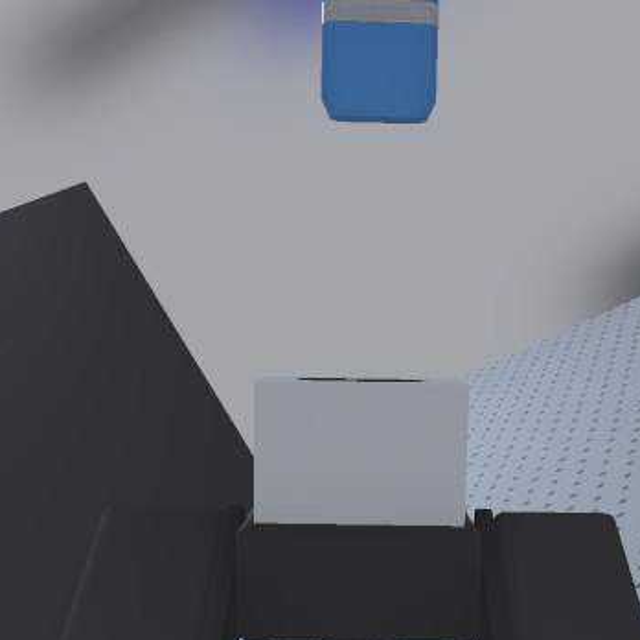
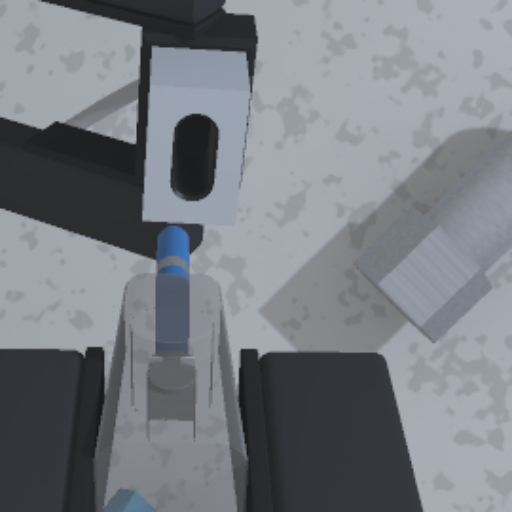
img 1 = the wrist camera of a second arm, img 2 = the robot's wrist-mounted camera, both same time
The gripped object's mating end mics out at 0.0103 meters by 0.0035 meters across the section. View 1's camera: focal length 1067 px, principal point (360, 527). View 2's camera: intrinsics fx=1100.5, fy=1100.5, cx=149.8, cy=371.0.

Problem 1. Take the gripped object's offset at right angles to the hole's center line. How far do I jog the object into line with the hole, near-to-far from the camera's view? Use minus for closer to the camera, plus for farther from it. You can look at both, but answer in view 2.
-0.9 mm
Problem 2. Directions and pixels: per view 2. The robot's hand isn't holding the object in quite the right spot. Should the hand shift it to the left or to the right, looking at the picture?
It should shift it to the right.
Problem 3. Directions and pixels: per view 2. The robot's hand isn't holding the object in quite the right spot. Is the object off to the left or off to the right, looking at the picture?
It's off to the left.
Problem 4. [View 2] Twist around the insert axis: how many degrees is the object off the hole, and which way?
3.3°, counterclockwise
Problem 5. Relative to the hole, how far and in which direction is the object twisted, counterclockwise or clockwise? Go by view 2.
It's twisted 3.3° counterclockwise.
